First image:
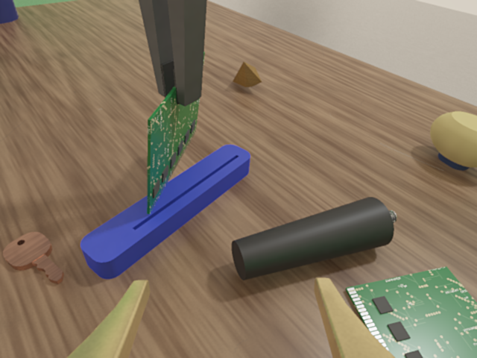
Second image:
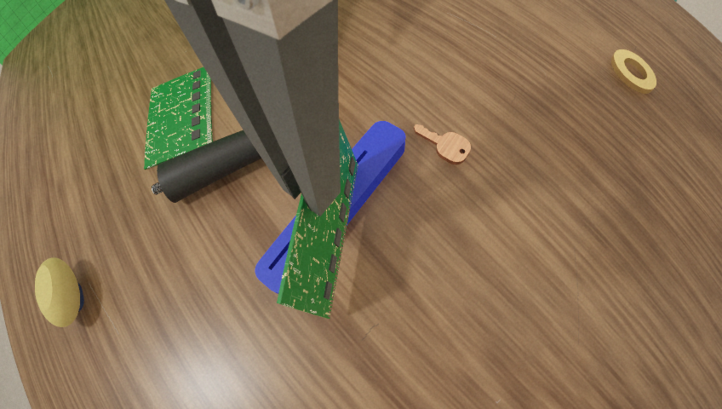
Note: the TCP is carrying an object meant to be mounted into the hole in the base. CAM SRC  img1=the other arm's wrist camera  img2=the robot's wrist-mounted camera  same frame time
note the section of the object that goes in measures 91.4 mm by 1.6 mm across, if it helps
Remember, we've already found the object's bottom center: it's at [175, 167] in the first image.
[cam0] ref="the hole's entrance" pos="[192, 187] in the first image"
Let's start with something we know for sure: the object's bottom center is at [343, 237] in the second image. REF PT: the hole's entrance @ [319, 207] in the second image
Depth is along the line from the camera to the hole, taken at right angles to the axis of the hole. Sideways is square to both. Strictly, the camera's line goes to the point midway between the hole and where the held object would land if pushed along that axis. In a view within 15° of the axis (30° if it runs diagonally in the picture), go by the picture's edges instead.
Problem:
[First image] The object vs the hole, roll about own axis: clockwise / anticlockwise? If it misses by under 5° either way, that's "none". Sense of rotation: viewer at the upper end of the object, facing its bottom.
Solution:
Anticlockwise

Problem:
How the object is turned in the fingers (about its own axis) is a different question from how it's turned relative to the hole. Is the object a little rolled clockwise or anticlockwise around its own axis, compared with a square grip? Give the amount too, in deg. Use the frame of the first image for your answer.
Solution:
Anticlockwise, 27°

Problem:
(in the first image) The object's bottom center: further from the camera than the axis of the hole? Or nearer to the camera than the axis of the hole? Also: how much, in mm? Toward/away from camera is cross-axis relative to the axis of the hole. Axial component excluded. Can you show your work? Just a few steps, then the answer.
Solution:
The first image: bottom at [175, 167], hole at [192, 187]
The second image: bottom at [343, 237], hole at [319, 207]
Let g be the gap along the axis, d the offset away from the first image's camera, and s the offset to the right in the first image
s ≈ -10.4 mm
In the first image it looks 14.4 mm out along the axis: 0.75 g + 0.66 d + 0.02 s = 14.4
In the second image it looks -21.0 mm out along the axis: 0.42 g - 0.88 d + 0.23 s = -21.0
Solving: g = 0.6 mm, d = 21.4 mm
So: Further, 21.4 mm

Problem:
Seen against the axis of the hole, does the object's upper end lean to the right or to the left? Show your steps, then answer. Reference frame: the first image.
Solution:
Bottom at [175, 167]
30 mm back along its center line: [177, 130]
If it were straight, that would be at [171, 128]
The difference has a component of 6.0 px to the right
At about 1.64 px/mm, that's 6.0 / 1.64 = 3.7 mm
Its upper end leans asin(3.7 / 30) = 7° that way, so its bottom points to the left
So: Right

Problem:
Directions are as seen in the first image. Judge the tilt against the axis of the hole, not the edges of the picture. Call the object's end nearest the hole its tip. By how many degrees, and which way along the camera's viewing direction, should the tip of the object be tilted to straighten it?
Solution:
2° toward the camera

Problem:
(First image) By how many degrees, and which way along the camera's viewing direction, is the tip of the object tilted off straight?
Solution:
2° away from the camera

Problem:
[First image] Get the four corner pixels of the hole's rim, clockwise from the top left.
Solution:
[134, 226], [235, 155], [237, 157], [137, 228]

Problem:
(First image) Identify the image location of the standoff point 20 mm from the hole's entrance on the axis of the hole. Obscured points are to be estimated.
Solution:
[191, 162]

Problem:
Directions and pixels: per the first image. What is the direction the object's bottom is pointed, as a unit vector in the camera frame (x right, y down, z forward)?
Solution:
[-0.18, 0.74, 0.64]

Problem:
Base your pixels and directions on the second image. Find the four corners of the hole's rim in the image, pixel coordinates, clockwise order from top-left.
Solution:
[363, 151], [366, 153], [272, 268], [269, 265]

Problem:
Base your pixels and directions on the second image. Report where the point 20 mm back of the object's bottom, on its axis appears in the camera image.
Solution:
[333, 225]

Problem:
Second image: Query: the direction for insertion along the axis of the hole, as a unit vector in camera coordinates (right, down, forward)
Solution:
[0.04, 0.39, 0.92]

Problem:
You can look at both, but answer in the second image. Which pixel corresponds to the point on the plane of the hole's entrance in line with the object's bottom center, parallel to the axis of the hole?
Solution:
[343, 237]

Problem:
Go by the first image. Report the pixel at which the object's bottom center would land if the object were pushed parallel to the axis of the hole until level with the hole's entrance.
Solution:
[175, 167]
